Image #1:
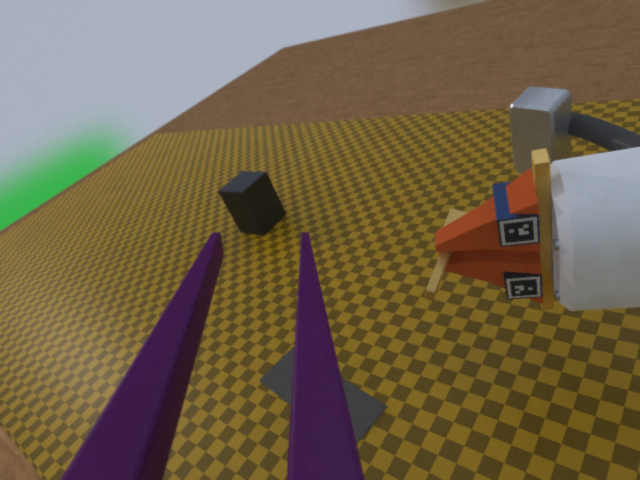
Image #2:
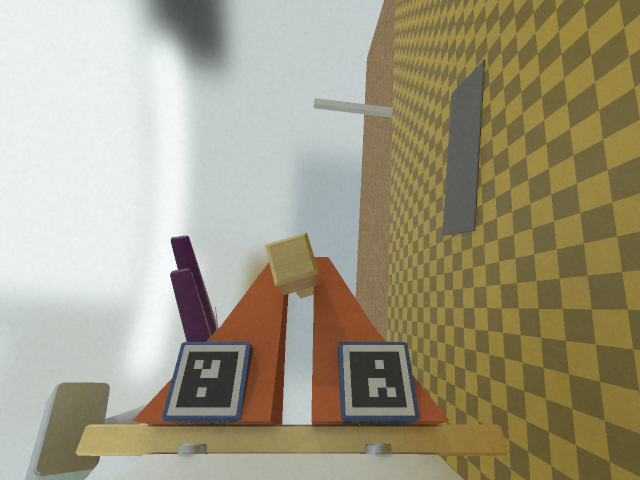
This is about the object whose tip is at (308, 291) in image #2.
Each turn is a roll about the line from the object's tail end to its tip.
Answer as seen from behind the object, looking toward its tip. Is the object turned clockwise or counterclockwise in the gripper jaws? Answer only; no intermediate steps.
Counterclockwise

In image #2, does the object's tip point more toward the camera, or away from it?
Away
